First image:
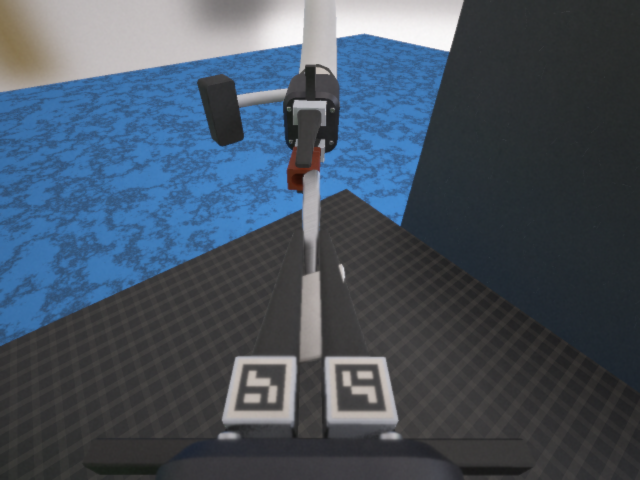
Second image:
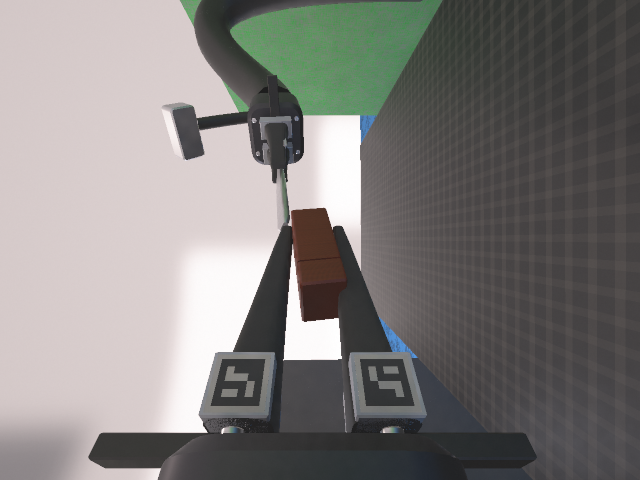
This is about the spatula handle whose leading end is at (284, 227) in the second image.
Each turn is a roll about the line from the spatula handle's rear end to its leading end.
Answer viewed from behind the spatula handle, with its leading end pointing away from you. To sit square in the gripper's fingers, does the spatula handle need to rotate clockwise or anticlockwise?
clockwise
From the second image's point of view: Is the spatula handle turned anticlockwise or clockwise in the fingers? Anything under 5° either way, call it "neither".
clockwise
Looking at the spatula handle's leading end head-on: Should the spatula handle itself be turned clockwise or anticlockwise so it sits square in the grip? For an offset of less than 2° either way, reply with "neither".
anticlockwise
